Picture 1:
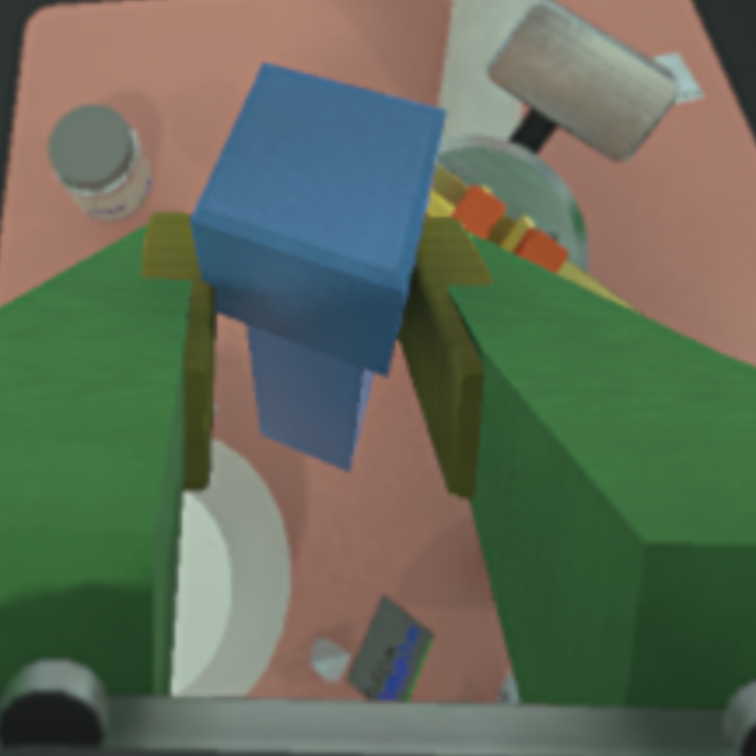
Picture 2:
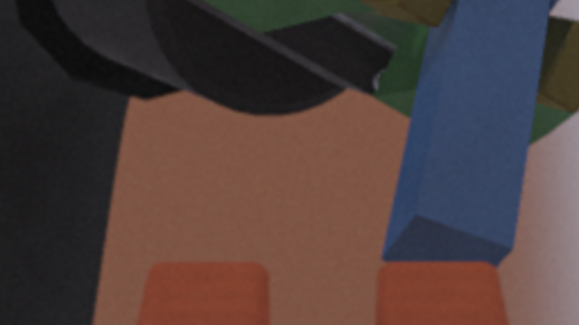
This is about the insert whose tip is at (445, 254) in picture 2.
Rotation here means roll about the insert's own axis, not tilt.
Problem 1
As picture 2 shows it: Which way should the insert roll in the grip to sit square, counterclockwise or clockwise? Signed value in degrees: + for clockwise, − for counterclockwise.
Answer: 21
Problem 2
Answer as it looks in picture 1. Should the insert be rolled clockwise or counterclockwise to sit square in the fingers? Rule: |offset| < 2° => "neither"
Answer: Counterclockwise
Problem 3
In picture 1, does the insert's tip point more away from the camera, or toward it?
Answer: Away
